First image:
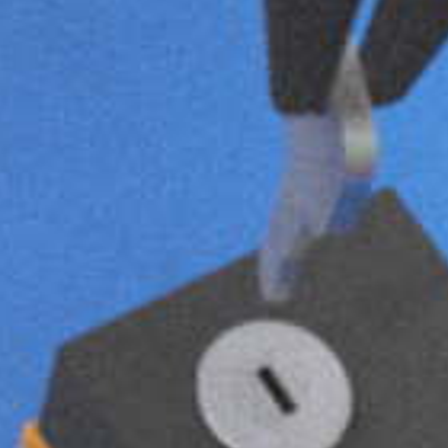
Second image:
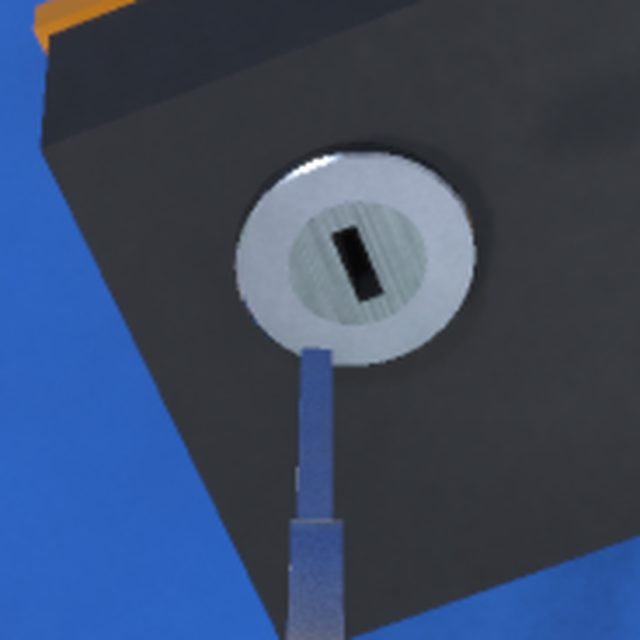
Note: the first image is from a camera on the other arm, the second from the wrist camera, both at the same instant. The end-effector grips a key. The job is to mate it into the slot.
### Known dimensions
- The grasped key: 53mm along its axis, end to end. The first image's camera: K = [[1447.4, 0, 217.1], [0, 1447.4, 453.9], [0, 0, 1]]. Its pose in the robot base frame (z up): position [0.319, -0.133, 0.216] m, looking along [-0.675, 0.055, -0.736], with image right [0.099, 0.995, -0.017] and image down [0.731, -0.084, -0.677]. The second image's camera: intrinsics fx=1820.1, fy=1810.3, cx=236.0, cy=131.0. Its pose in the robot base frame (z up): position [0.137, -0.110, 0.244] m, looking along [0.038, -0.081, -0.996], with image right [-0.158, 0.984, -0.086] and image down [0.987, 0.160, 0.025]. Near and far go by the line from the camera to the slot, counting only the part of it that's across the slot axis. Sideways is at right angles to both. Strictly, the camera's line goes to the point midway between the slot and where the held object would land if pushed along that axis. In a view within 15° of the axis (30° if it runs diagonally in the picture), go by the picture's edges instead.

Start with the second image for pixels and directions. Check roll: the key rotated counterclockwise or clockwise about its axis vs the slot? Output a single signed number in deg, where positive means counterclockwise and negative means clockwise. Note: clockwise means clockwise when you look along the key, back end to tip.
-22
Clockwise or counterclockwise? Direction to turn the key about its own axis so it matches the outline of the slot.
counterclockwise
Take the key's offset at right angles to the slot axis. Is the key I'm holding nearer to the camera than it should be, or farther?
It's nearer than it should be.
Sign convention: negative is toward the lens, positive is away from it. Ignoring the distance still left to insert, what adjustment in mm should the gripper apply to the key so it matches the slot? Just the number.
5.3
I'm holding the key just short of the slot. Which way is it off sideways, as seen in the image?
Left.
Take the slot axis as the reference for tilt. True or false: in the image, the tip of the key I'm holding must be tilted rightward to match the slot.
False
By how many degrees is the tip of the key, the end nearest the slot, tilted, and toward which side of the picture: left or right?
7° to the right
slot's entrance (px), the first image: (276, 390)
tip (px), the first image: (270, 290)
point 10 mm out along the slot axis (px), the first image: (293, 363)
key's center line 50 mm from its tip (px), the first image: (341, 88)
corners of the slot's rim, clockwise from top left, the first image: (253, 371), (267, 364), (299, 409), (284, 417)
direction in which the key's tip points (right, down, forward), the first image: [-0.12, 0.34, 0.93]
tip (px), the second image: (315, 371)
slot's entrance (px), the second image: (357, 264)
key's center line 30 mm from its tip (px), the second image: (312, 589)
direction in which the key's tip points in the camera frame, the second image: [0.05, -0.43, 0.90]
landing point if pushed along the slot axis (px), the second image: (287, 234)
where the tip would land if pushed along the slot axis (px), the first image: (226, 374)
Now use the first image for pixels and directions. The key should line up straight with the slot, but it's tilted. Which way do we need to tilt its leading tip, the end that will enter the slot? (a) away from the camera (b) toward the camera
b
